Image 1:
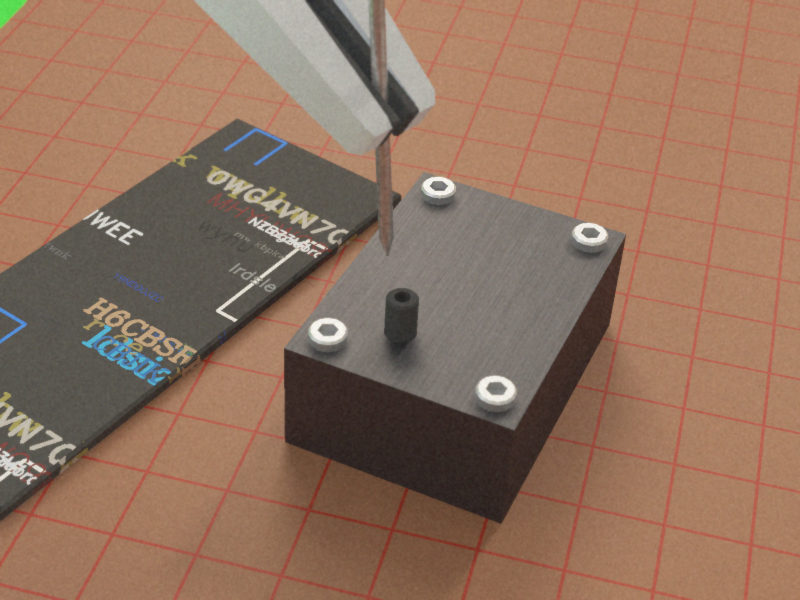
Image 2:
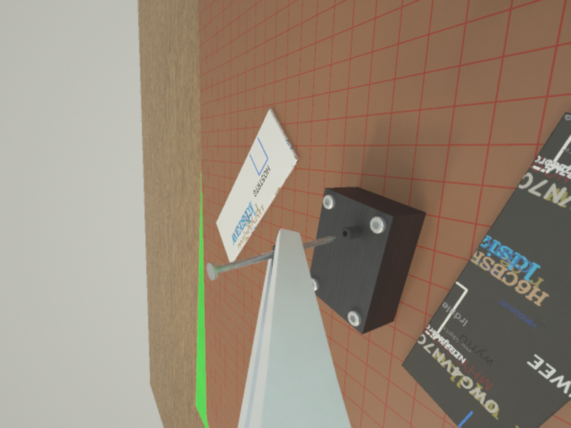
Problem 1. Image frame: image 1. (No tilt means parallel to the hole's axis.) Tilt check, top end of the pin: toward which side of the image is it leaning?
Left

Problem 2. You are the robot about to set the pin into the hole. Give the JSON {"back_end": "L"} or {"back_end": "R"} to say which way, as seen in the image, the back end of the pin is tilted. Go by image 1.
{"back_end": "L"}

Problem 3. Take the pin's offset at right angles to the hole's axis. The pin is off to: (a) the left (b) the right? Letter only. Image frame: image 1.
a

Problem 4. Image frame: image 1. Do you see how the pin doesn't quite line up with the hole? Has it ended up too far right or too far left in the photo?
It's ended up too far left.

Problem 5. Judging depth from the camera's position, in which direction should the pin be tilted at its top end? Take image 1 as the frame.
Toward the camera's position

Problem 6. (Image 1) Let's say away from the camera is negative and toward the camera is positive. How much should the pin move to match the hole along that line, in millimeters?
+0.7 mm

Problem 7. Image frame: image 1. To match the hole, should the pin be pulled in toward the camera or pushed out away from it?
Pulled in

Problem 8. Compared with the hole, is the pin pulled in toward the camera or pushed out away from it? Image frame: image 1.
Pushed out
